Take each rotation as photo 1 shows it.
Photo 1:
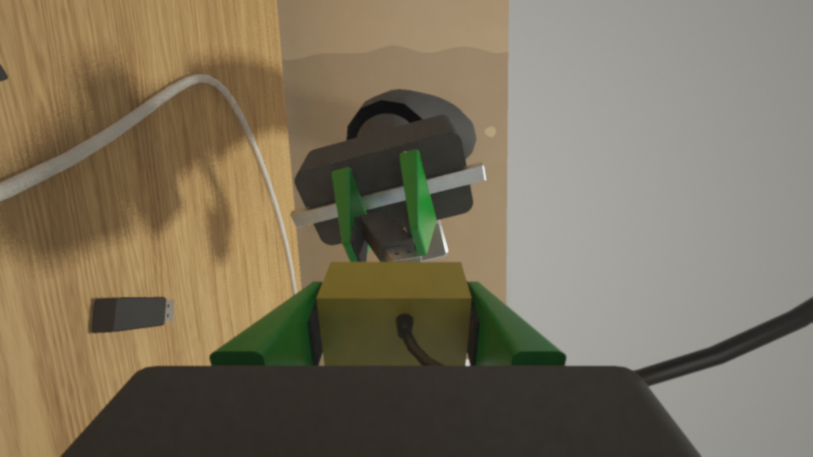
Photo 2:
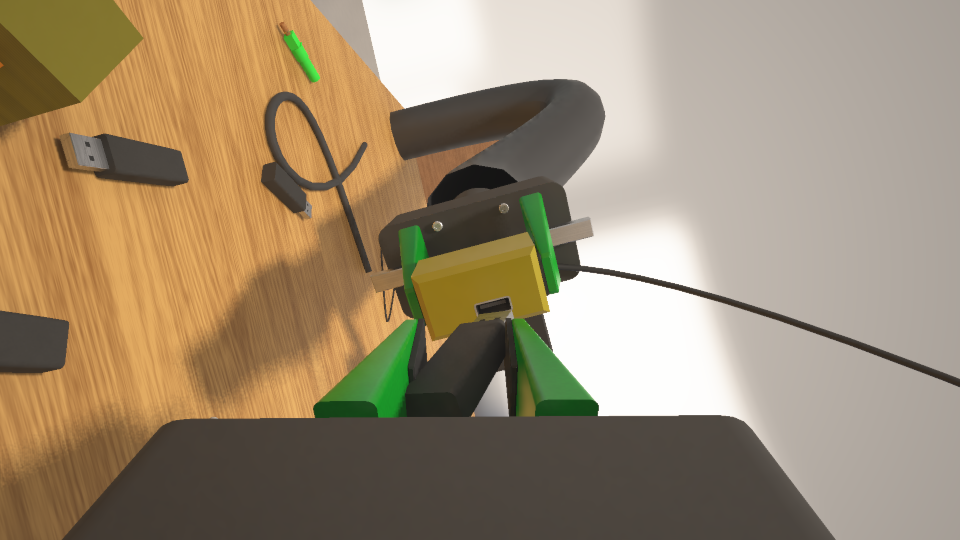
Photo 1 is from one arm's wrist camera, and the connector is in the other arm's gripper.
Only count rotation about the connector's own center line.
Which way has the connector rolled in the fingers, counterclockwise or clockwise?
Clockwise
